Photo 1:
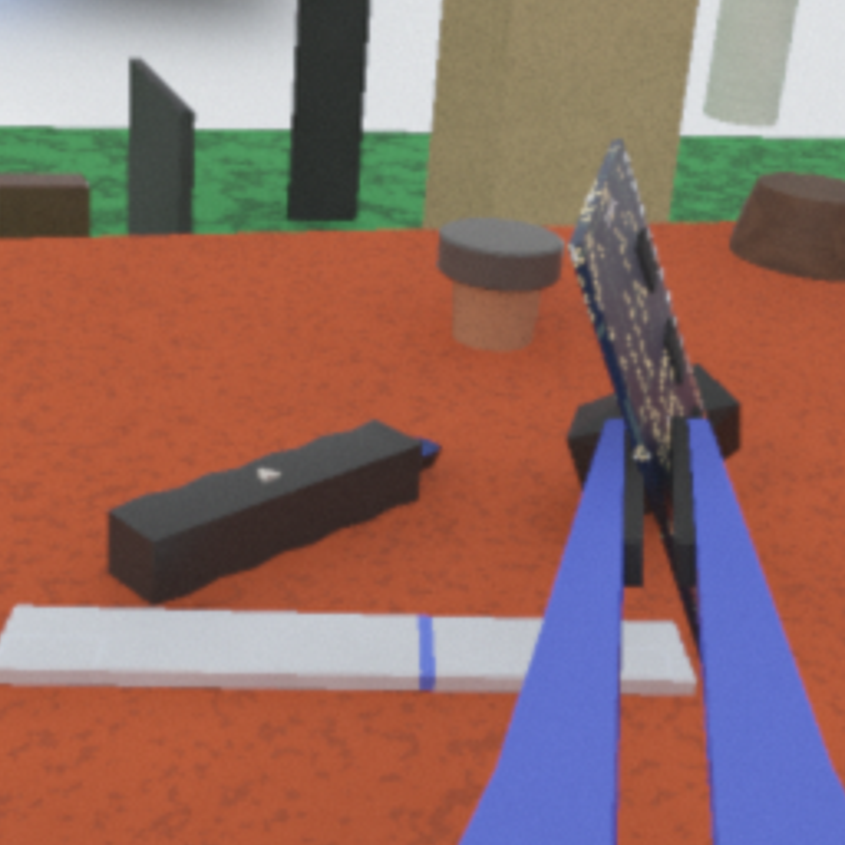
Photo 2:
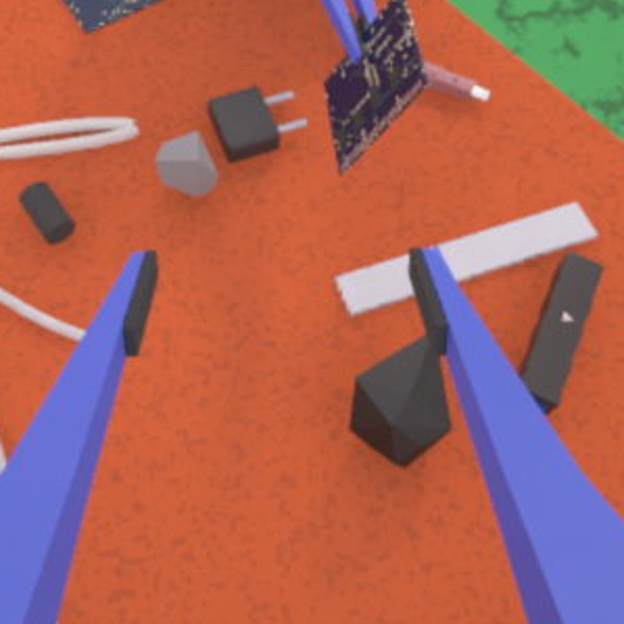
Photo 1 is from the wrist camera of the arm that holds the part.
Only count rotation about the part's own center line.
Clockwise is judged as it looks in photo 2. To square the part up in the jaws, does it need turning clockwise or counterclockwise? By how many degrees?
15 degrees counterclockwise
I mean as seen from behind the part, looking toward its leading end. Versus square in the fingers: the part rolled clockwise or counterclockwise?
counterclockwise
